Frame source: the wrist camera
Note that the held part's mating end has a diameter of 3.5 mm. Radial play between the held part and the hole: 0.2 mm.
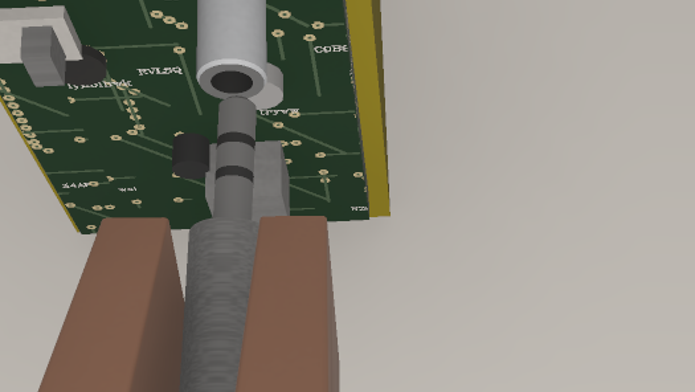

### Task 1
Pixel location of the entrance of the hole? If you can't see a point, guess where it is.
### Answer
[231, 82]

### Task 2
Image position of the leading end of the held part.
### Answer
[238, 102]

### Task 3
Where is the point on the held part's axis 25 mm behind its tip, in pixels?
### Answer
[226, 348]

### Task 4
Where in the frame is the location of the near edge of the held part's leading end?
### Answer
[238, 95]

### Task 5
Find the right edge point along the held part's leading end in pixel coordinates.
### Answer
[251, 103]

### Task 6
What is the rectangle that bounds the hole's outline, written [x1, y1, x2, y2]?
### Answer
[210, 70, 253, 93]

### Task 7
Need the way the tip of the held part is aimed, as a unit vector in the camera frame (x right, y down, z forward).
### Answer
[-0.01, -0.94, 0.34]

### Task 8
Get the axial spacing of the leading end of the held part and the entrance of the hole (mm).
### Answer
2.3 mm

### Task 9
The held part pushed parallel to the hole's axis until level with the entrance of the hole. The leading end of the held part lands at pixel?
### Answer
[238, 81]

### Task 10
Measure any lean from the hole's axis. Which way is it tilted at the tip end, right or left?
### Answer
right

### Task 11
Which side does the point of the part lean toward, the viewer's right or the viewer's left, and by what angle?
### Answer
The viewer's right, 2°
